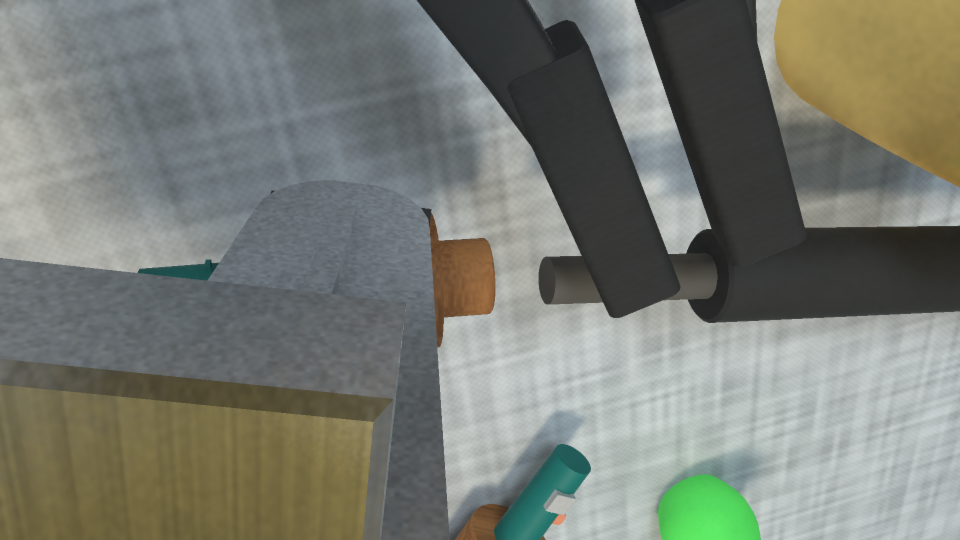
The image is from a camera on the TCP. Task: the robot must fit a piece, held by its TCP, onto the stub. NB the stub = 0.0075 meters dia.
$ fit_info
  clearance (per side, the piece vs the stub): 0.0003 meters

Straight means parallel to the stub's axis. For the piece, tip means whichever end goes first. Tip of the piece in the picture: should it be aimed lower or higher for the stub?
lower
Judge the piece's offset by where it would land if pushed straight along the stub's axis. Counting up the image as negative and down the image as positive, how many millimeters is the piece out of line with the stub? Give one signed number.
-1.0 mm
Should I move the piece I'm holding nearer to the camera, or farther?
I should move it nearer.
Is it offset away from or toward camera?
Away
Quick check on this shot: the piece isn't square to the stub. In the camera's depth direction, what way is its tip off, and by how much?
Toward the camera, 6.2°
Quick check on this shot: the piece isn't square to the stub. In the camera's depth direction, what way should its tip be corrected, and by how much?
Away from the camera, 6.2°
